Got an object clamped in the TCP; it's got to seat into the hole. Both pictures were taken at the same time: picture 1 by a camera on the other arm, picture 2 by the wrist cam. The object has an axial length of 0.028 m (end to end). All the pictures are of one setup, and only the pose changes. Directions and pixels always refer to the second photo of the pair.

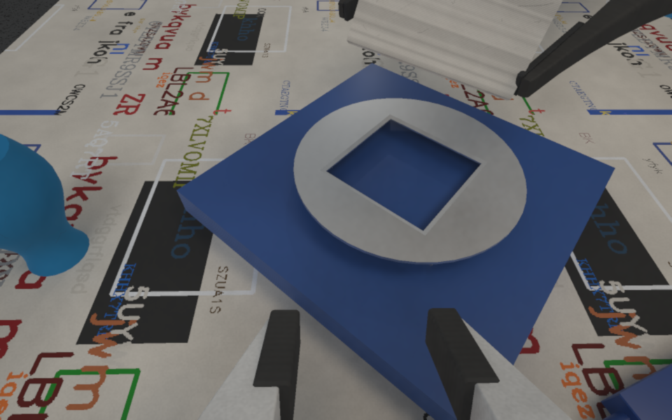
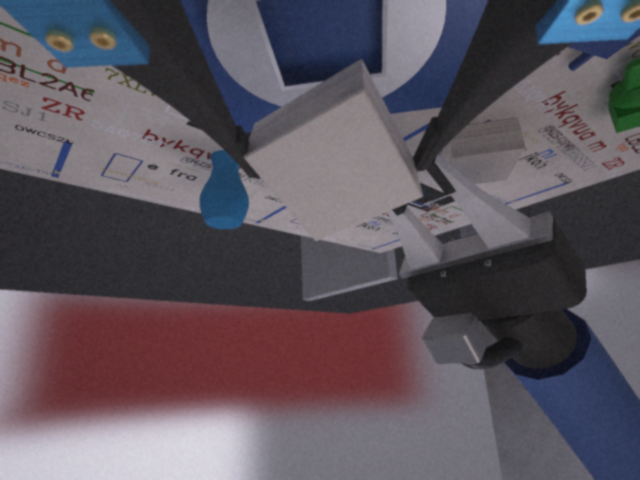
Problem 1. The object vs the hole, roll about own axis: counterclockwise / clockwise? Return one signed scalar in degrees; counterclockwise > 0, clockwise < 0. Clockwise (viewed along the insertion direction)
+23

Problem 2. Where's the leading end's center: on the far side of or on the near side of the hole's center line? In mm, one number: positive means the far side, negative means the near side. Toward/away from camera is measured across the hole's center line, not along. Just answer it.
+3.3

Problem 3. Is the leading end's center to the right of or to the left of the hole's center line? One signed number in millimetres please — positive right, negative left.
+1.7
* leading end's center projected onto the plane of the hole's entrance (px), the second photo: (330, 47)

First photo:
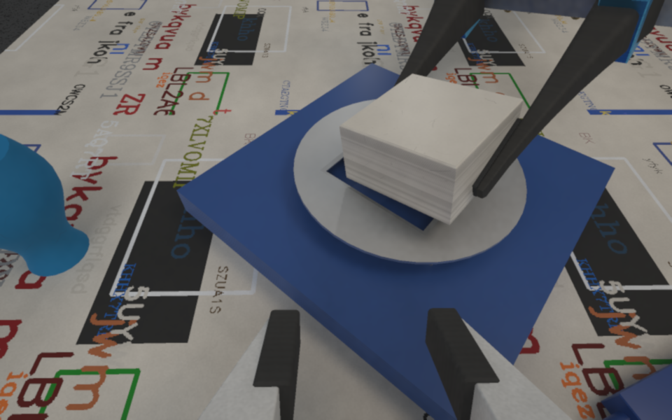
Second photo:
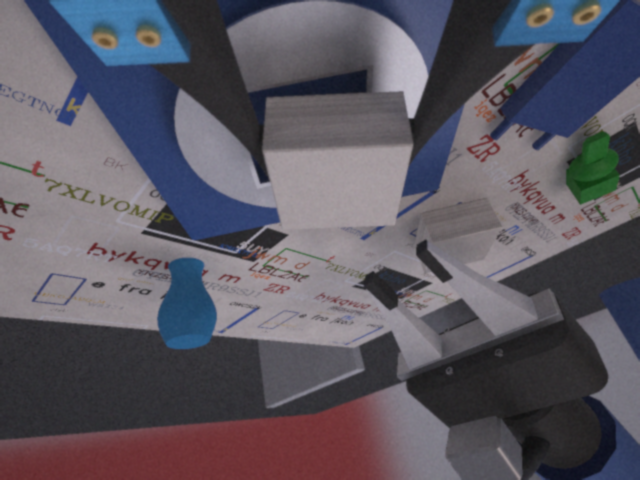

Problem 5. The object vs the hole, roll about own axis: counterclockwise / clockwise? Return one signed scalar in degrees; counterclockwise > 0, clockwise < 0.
-2

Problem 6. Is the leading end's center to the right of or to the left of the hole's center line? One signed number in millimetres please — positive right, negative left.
+11.0
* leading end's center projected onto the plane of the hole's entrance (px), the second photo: (332, 131)

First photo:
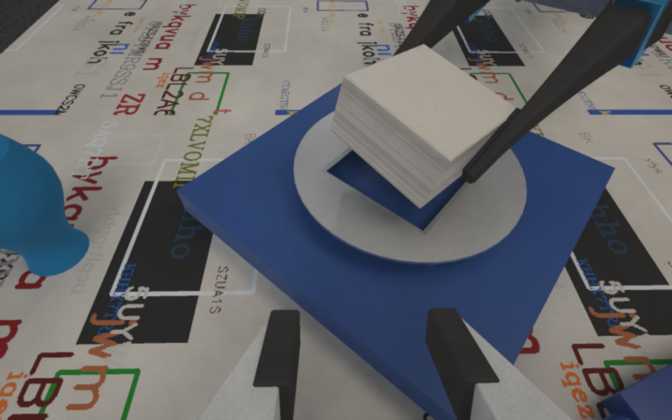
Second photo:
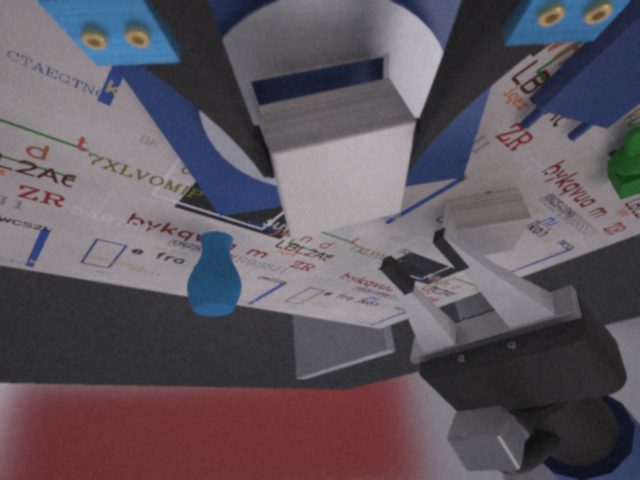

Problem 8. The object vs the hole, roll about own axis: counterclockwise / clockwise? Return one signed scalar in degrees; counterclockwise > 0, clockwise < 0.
-5

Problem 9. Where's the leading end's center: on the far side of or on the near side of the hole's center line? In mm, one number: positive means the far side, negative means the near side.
+0.1

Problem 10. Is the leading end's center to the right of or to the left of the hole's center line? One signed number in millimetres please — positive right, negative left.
-0.1
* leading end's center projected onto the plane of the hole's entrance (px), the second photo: (324, 120)

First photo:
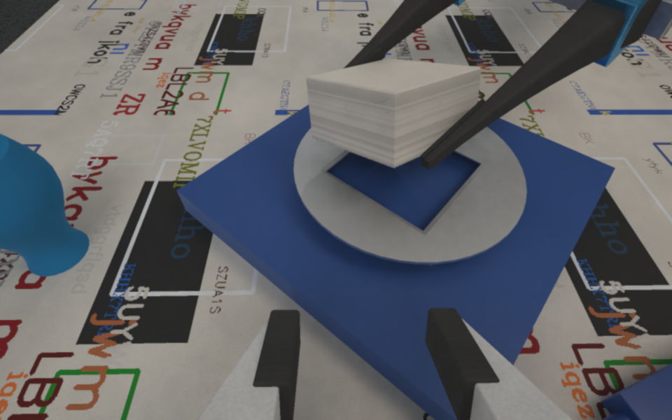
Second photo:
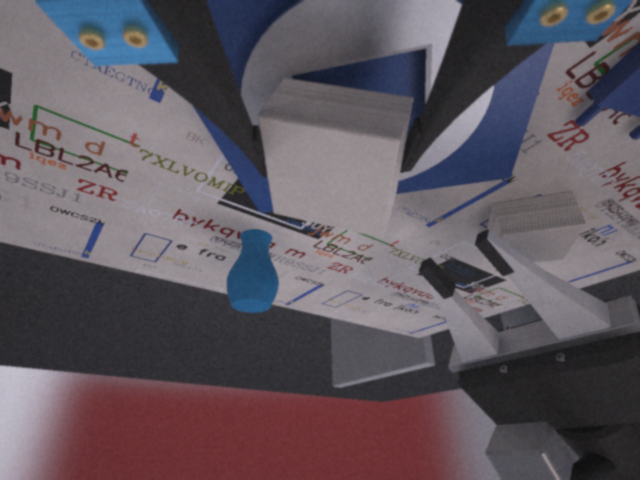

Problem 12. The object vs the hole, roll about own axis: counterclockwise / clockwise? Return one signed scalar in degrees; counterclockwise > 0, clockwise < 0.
-10

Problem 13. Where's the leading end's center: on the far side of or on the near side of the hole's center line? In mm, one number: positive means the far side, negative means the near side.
+1.4

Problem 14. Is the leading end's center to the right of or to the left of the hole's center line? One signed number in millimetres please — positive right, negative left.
-9.6
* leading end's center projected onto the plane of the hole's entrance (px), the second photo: (343, 120)

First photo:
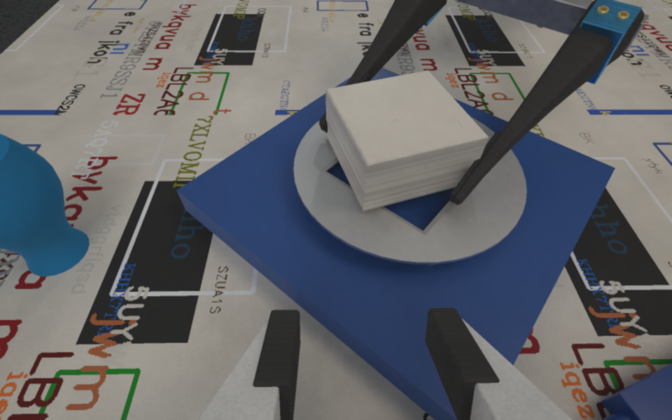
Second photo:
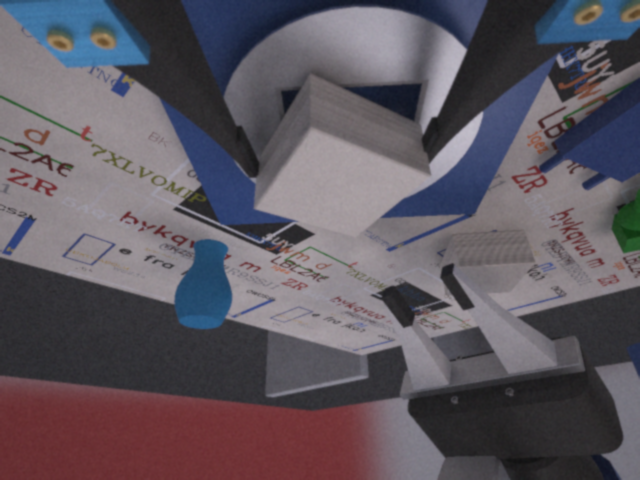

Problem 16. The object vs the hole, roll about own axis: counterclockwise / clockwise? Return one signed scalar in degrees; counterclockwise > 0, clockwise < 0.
-31

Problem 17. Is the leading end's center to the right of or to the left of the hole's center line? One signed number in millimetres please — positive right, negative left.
-6.3
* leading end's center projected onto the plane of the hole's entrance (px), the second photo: (335, 141)

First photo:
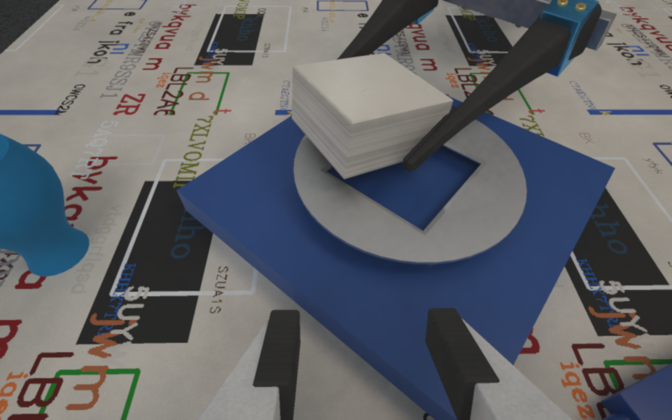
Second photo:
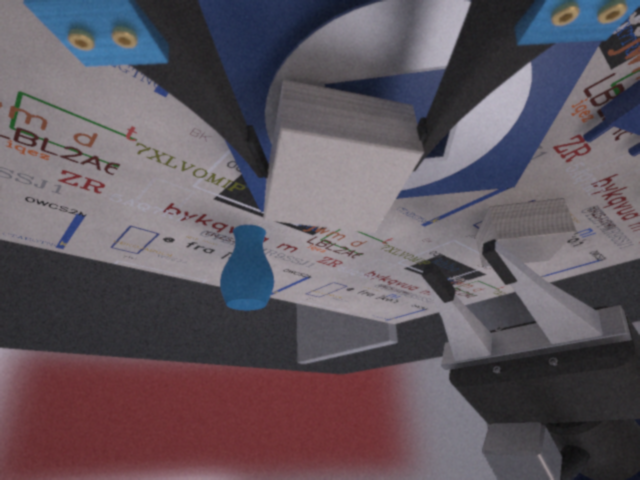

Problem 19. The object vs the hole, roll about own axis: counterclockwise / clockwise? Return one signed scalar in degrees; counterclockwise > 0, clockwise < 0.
-20

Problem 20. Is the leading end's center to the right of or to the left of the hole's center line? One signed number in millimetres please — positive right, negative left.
-25.9
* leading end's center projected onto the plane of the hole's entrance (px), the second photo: (332, 134)
